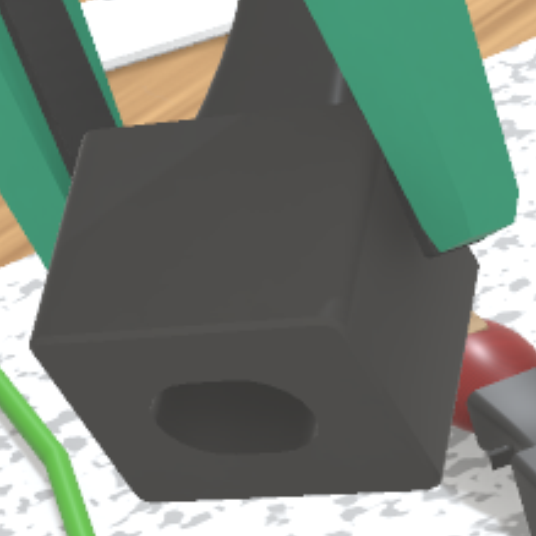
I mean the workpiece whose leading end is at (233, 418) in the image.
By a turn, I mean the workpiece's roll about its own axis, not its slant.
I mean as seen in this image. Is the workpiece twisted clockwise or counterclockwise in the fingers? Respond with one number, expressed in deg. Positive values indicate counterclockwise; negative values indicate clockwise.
-28
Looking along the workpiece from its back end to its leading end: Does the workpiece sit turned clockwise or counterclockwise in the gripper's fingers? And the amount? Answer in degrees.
counterclockwise, 28 degrees
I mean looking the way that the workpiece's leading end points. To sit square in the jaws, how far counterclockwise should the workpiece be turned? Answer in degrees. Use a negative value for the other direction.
-28
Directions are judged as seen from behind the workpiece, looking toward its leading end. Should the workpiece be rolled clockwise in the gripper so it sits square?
yes
